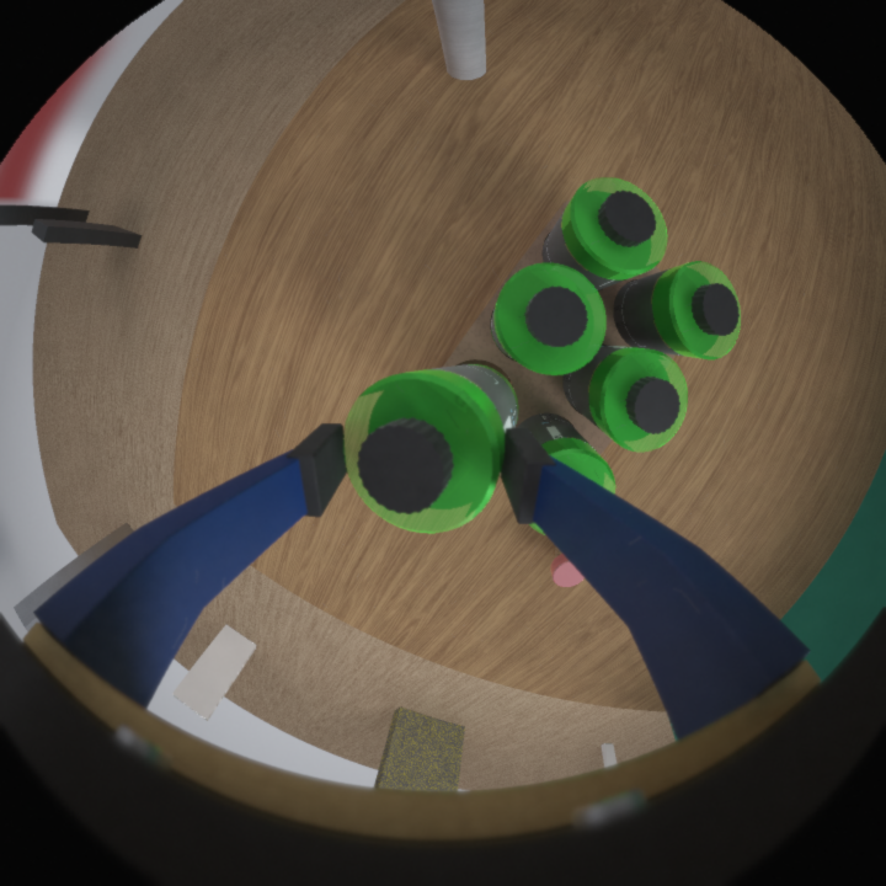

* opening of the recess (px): [476, 398]
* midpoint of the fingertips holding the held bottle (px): [423, 451]
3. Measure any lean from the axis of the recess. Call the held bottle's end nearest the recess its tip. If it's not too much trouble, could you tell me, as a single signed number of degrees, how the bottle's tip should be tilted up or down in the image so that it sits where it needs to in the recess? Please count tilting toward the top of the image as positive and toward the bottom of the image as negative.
+3°
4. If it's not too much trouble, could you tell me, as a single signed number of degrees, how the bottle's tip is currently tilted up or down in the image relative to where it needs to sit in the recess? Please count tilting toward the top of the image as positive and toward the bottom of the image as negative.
-3°
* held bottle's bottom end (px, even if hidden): [474, 408]
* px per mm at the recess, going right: 1.2
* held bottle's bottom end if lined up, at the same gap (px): [474, 408]
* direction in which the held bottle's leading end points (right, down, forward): [0.28, -0.25, 0.93]
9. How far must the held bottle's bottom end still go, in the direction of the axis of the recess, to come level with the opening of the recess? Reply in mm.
Can't tell exactly when looking along the axis: roughly 20 to 48 mm. A side view would settle it.
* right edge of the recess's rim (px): [514, 399]
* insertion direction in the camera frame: [0.12, -0.31, 0.94]
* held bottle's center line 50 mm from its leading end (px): [457, 422]
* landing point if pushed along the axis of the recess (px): [476, 398]
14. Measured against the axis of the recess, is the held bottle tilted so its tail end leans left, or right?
left
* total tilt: 9°
